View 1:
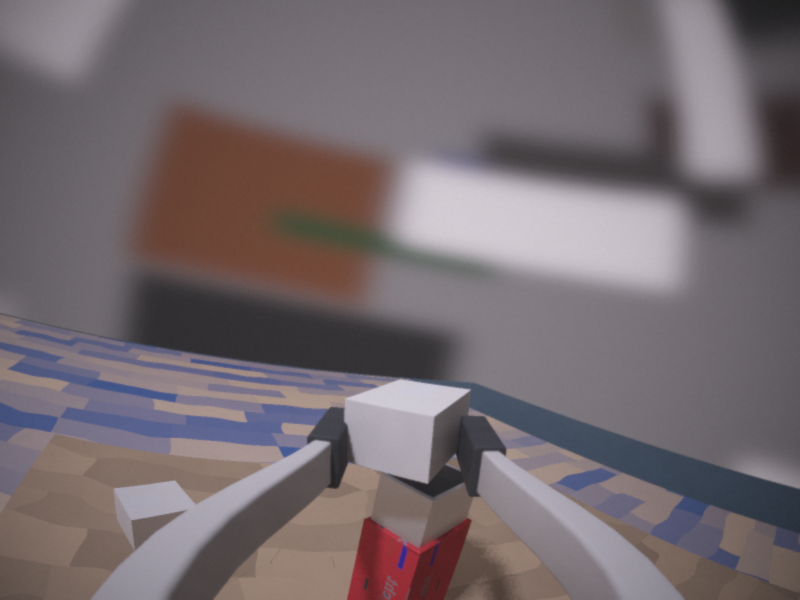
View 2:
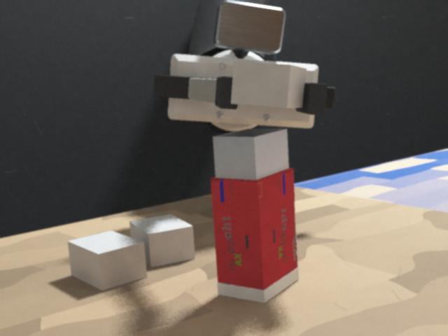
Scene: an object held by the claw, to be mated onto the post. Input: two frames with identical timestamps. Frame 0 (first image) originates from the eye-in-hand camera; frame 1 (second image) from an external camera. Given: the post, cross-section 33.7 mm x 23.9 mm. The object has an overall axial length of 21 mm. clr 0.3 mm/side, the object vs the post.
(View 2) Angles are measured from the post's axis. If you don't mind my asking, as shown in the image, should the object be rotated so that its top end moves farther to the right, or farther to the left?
Its top end should move 7.5° farther to the left.
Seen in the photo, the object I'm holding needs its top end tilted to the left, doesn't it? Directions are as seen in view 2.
Yes
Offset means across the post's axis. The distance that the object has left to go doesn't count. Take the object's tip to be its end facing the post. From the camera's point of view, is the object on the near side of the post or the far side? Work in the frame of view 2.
The far side.
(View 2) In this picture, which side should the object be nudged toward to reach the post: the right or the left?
It should be nudged toward the left.
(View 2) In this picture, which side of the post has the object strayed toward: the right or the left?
It has strayed toward the right.
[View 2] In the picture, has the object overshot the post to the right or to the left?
It has overshot to the right.
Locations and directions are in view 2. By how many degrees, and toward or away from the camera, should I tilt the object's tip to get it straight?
2.1 degrees, away from the camera.
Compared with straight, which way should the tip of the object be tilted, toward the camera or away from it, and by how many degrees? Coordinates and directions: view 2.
Away from the camera, 2.1°
